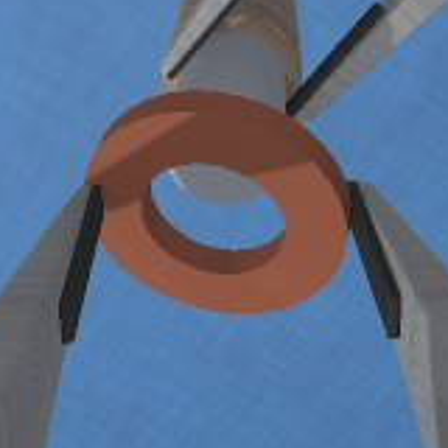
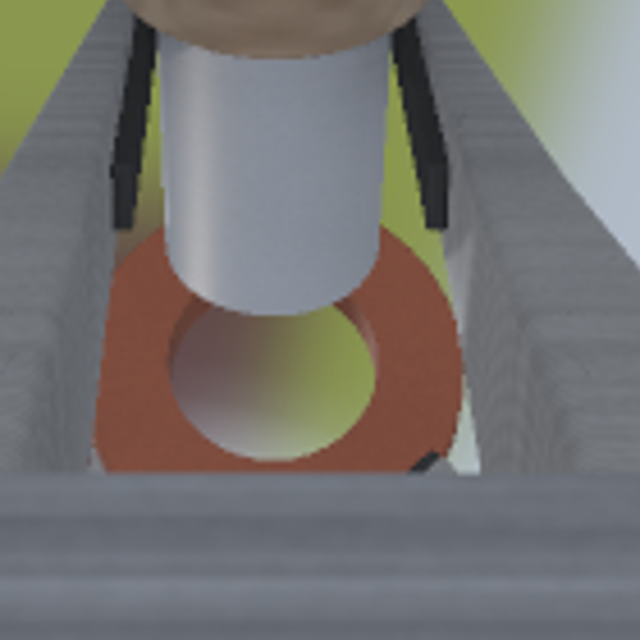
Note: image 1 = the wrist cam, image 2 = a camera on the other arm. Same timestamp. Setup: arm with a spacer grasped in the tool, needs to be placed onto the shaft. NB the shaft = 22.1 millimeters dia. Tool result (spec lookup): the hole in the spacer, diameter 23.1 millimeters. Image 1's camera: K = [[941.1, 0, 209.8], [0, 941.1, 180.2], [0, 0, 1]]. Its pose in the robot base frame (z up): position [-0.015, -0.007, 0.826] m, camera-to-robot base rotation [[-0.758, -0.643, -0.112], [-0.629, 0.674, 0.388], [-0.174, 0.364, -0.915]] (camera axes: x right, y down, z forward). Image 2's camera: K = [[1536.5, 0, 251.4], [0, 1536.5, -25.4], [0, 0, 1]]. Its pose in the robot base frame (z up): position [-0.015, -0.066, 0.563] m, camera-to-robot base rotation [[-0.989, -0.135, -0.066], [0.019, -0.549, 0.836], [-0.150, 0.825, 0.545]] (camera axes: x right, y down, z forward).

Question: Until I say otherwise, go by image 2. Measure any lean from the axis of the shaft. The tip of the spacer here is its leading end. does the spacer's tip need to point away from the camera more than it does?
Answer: yes
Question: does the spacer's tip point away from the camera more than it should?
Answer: no
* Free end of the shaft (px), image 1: (224,149)
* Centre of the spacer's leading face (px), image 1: (220,197)
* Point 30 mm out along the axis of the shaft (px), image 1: (215,235)
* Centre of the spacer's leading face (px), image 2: (272,357)
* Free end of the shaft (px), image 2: (272,237)
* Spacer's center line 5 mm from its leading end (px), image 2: (272,377)
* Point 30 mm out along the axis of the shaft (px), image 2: (270,433)
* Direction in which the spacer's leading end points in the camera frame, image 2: [-0.01, -0.64, -0.77]
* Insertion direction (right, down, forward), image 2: [0.00, -0.84, -0.55]
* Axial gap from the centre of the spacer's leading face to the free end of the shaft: 17.8 mm
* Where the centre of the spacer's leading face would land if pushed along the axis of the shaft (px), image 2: (273,237)
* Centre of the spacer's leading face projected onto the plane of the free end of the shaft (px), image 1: (225,150)
